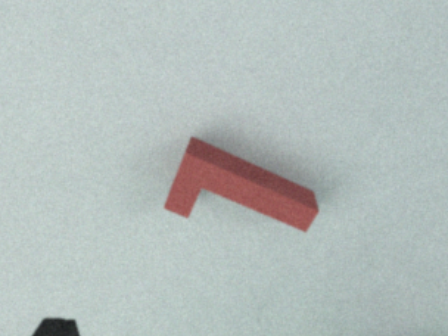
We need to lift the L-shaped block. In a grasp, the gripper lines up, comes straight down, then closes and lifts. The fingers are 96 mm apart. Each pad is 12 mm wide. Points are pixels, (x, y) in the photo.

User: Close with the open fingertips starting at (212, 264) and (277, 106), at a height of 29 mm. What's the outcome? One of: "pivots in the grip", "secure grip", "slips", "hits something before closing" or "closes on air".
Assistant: closes on air
